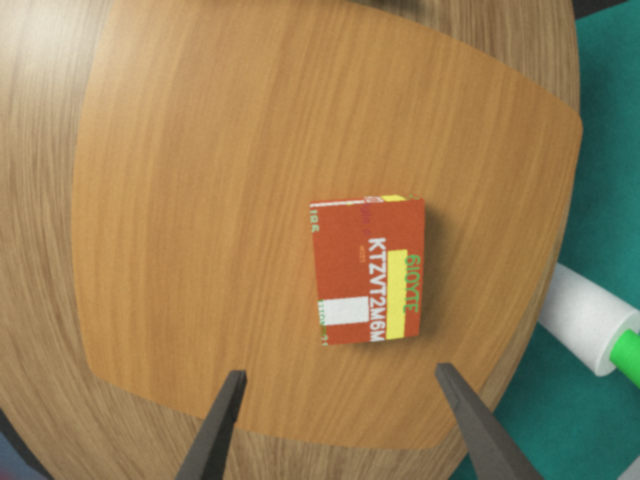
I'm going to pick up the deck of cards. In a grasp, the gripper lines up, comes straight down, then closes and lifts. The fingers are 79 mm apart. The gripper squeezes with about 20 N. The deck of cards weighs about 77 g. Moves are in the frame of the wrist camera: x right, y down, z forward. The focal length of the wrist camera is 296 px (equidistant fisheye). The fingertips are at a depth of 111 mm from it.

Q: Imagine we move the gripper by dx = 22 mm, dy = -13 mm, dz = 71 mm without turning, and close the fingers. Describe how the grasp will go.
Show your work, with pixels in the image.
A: Open fingertips: (307, 307) and (428, 302)
Their height above the table: 8 mm
Way in: clear.
The fingers overlap it by 9 mm from their tips.
Width at the pads: 62 mm
Once gripped, the pads press on it about 5° from head-on.
Weight: about 77 g
Center of mass: (368, 272), 23 mm horizontally from the middle of where it's gripped
The pads can hold that.
Answer: It's held firmly, and lifts cleanly.

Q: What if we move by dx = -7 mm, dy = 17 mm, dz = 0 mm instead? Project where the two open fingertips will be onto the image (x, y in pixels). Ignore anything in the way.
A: (234, 406) and (416, 402)

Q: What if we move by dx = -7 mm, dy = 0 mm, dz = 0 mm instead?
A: (231, 373) and (420, 370)

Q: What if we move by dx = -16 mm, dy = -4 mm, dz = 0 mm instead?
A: (209, 363) and (399, 364)

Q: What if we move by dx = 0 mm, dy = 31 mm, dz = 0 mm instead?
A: (252, 433) and (426, 425)

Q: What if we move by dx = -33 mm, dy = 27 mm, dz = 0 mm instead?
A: (184, 416) and (357, 425)

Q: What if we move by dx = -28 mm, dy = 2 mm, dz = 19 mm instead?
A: (202, 357) and (365, 360)

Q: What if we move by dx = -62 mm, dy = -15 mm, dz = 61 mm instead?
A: (176, 302) and (298, 306)

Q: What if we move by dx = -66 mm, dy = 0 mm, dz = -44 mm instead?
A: (55, 392) and (256, 438)
